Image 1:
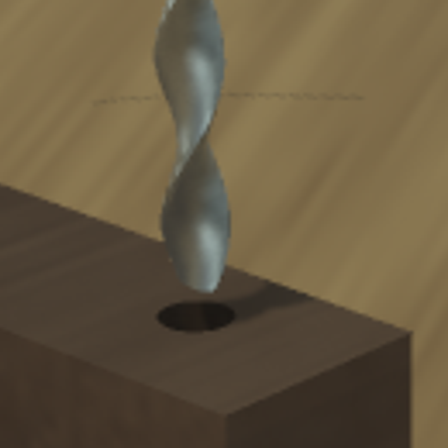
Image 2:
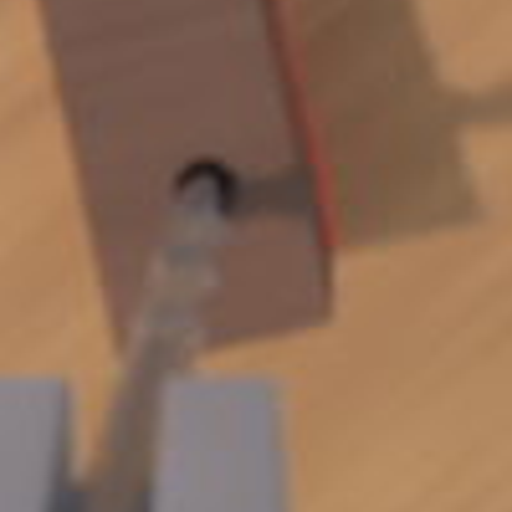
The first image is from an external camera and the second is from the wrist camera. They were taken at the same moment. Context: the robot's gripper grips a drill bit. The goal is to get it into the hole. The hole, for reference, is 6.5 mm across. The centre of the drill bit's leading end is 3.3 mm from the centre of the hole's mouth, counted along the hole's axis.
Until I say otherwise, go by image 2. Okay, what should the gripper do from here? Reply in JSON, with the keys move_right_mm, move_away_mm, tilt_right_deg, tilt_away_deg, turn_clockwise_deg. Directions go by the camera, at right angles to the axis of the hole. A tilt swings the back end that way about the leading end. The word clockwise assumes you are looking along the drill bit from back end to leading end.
{"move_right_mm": 0.0, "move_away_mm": -0.3, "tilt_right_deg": 1, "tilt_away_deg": 1, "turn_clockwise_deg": 0}
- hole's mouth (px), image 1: [196, 316]
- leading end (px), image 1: [197, 280]
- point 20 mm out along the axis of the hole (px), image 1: [194, 87]
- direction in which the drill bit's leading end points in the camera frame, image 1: [0.00, 0.96, 0.28]
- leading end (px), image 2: [203, 204]
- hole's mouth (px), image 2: [206, 191]
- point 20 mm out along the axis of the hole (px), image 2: [193, 257]
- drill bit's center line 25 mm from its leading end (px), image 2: [180, 287]
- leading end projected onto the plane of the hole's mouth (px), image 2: [205, 194]
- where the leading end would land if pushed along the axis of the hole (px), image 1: [198, 317]

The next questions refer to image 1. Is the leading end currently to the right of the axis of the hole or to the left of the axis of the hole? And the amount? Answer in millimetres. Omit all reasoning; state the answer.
0.1 mm right
